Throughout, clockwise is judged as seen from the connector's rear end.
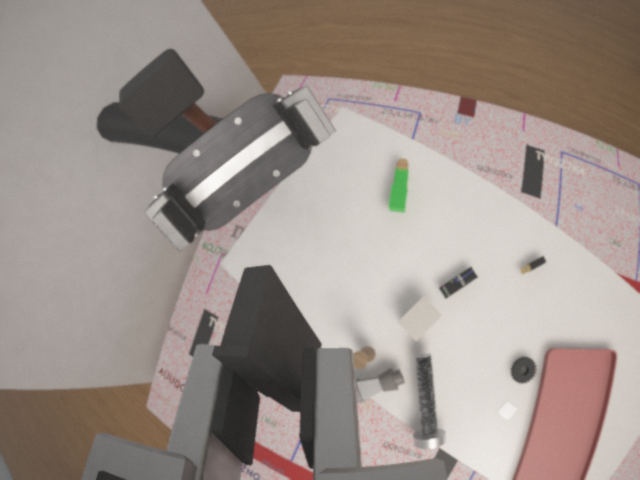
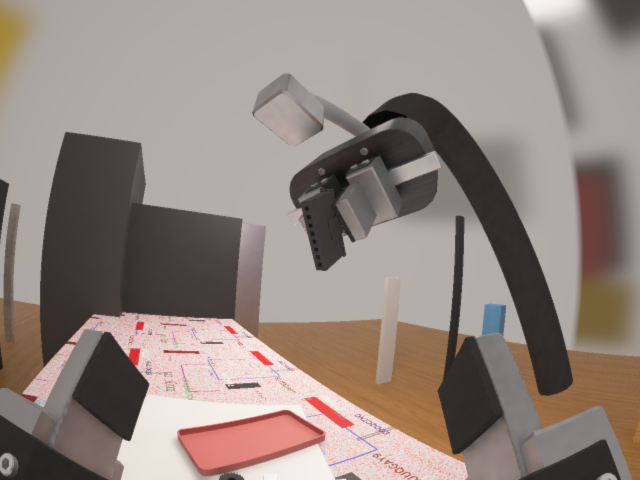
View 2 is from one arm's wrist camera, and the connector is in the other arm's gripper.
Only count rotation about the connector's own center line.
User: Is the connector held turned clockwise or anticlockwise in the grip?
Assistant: Anticlockwise
